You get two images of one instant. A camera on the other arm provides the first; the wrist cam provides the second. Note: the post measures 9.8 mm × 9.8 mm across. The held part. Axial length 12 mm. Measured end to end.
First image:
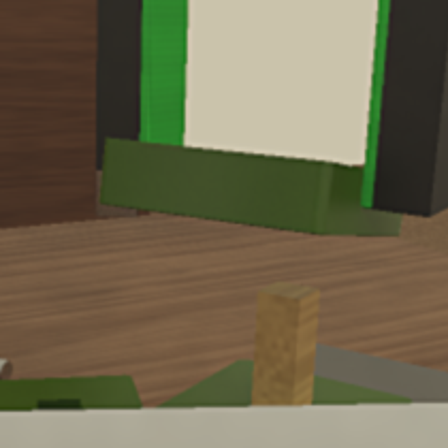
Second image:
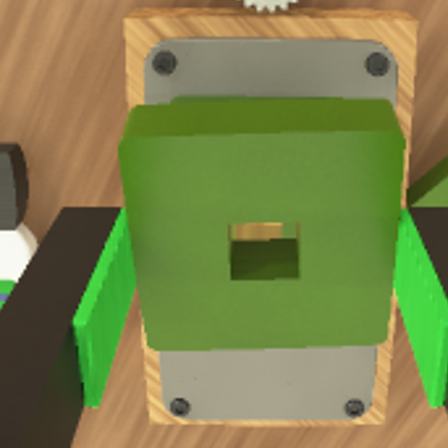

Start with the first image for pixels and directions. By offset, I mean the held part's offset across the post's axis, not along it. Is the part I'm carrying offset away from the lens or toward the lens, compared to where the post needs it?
It's offset toward the lens.
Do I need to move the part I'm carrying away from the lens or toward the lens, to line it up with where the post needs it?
I need to move it away from the lens.
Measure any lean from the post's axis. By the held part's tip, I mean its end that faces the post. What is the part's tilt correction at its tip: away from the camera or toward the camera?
The tip needs 10° away from the camera.
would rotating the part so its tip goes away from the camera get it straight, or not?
yes
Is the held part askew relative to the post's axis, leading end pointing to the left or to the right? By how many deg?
Left, 4 deg
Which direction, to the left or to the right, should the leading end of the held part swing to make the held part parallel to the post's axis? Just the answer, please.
Right
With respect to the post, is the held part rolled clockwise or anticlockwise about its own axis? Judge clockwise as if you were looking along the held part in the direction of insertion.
Anticlockwise
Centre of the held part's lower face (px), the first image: (255, 221)
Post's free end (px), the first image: (289, 290)
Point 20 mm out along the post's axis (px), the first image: (295, 196)
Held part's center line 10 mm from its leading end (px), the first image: (262, 169)
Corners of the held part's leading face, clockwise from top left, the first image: (94, 203), (209, 210), (402, 237), (320, 235)
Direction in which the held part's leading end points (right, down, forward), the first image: [-0.12, 0.99, 0.12]
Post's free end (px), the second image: (258, 246)
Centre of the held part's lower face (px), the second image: (263, 212)
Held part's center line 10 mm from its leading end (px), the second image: (264, 244)
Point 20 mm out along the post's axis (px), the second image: (257, 291)
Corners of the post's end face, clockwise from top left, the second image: (234, 224), (282, 224), (281, 267), (235, 266)
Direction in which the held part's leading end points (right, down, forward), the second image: [-0.02, -0.55, 0.83]
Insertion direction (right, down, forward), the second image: [0.00, -0.39, 0.92]
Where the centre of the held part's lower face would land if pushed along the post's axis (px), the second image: (263, 179)
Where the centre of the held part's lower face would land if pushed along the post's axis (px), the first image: (251, 305)
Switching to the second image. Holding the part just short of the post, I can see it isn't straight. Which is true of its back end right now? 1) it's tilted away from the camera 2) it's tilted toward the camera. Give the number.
1
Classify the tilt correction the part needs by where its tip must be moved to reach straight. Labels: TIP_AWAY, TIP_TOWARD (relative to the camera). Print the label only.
TIP_AWAY
